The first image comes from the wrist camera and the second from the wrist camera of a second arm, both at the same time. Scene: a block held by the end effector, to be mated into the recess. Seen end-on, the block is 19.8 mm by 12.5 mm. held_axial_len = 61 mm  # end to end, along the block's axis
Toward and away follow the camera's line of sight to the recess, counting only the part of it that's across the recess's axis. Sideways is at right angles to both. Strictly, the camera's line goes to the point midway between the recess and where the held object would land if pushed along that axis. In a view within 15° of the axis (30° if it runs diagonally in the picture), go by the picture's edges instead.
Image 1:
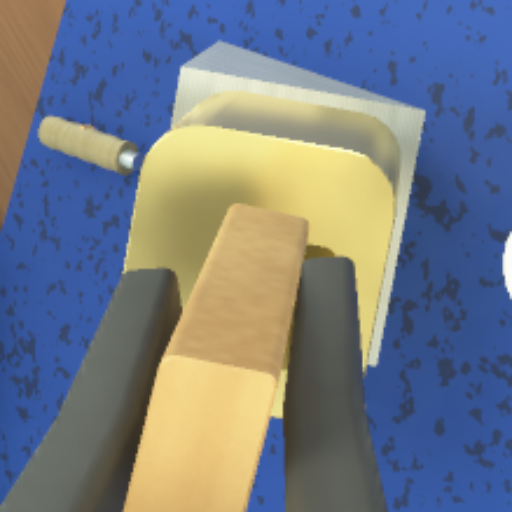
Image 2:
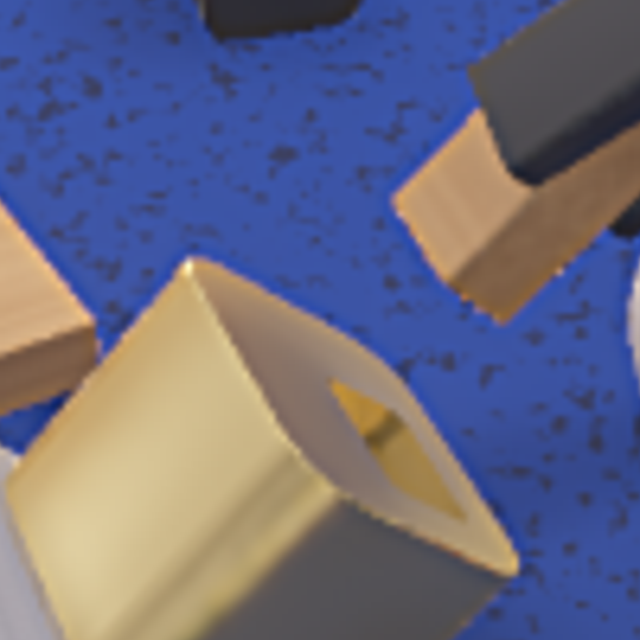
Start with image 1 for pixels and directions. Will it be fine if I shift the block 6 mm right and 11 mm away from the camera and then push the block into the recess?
Not yet. Tilt the block's tail end 2 degrees left, pivoting on its leading end. Roll it 4 degrees counterclockwise, as seen from its tail end. Then make that move, and slide it straight in.
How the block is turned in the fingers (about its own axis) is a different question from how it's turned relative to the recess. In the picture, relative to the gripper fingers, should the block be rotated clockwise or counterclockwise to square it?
It should be rotated counterclockwise.
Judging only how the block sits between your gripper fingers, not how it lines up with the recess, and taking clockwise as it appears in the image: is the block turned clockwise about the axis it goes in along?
Yes
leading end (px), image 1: [256, 270]
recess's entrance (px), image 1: [283, 305]
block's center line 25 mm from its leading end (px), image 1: [237, 329]
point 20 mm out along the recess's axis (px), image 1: [269, 346]
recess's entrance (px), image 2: [396, 449]
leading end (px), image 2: [447, 262]
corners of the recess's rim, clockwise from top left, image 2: [322, 372], [401, 414], [473, 527], [392, 487]
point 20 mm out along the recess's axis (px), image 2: [505, 333]
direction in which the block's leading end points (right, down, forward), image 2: [-0.66, 0.67, 0.34]
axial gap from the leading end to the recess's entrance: 20 mm
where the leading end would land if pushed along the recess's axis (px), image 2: [340, 380]
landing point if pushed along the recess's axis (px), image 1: [272, 235]
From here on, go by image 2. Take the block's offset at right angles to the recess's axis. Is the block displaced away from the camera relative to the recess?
Yes
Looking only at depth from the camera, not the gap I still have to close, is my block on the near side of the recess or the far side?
It's on the far side.
